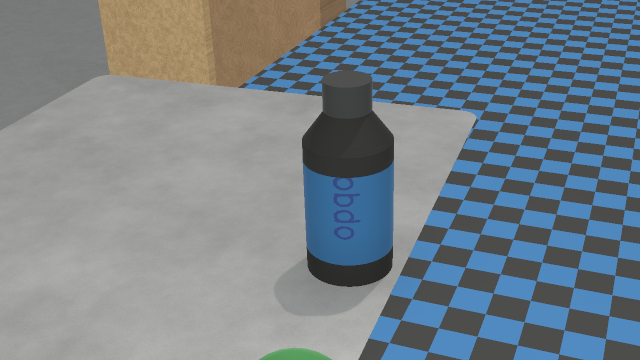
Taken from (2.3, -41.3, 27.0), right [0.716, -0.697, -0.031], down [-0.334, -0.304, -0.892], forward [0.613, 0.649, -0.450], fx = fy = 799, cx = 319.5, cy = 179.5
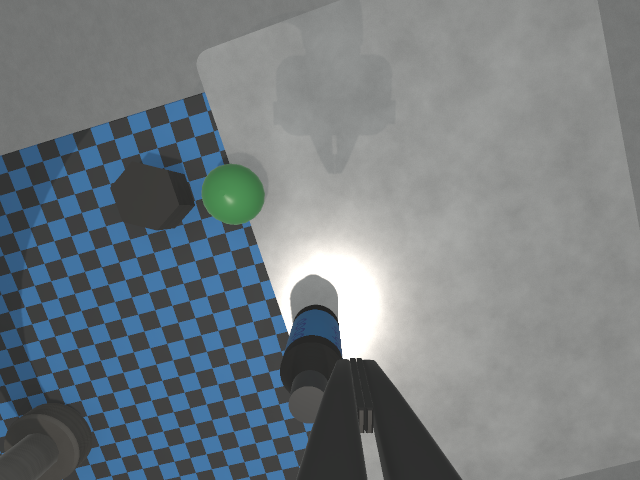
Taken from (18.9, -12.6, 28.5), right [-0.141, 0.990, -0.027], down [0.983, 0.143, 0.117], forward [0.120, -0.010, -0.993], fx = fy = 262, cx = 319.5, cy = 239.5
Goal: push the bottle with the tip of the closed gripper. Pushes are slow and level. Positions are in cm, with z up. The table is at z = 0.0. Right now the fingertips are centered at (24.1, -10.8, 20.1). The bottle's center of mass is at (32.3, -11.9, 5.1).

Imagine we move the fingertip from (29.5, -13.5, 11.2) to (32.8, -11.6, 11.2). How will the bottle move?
It starts to tip over.
